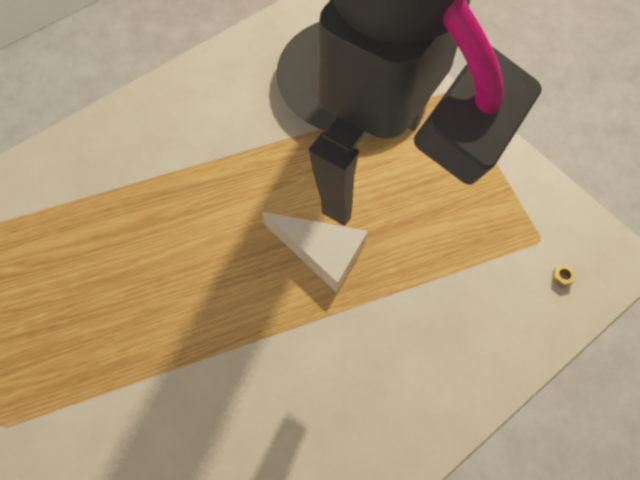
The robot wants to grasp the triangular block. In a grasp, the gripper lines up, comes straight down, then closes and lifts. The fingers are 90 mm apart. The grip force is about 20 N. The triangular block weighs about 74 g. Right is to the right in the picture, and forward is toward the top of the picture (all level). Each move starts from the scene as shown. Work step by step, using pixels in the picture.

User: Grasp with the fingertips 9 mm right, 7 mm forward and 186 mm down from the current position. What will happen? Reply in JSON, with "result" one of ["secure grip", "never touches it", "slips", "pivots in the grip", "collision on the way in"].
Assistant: Open fingertips: [340, 302] and [387, 234]
Their height above the table: 9 mm
Way in: clear.
Between the pads: nothing. They close 1 mm to the side of it.
Answer: {"result": "never touches it"}

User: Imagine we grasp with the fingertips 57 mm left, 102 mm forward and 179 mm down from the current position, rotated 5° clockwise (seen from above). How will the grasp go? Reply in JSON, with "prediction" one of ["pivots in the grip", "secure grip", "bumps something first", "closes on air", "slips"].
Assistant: Open fingertips: [271, 211] and [326, 155]
Their height above the table: 16 mm
Way in: a finger hits the triangular block at [273, 217].
Answer: {"prediction": "bumps something first"}

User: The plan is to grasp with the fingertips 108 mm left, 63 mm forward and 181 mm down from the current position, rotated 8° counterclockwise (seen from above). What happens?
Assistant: Open fingertips: [228, 250] and [269, 181]
Their height above the table: 14 mm
Way in: clear.
Between the pads: nothing. They close 4 mm to the side of it.
Answer: The fingers miss it, and close on air.
